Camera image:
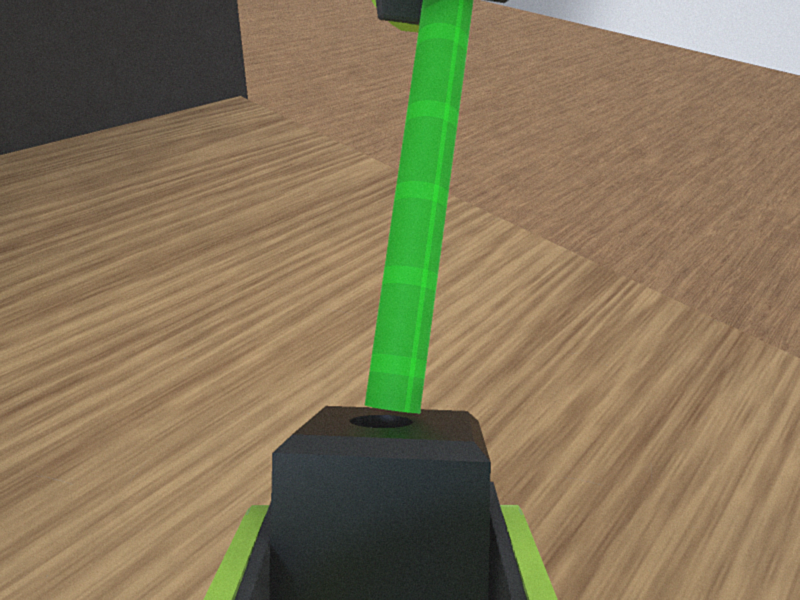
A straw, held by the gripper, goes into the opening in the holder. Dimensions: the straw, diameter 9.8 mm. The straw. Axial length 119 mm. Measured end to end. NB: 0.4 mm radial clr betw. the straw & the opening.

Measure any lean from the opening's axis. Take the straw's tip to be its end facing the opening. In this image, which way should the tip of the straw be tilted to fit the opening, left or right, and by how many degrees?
Right, 7 degrees

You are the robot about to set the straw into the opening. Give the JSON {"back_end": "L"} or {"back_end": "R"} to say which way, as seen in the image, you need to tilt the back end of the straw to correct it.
{"back_end": "L"}

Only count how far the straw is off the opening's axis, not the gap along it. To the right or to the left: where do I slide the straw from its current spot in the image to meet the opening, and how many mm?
To the left, 2 mm

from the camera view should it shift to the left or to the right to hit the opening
to the left

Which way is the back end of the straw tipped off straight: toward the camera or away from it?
The back end is tipped away from the camera.

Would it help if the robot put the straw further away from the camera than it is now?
No

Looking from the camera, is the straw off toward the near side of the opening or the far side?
Far side

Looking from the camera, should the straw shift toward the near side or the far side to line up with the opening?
Near side
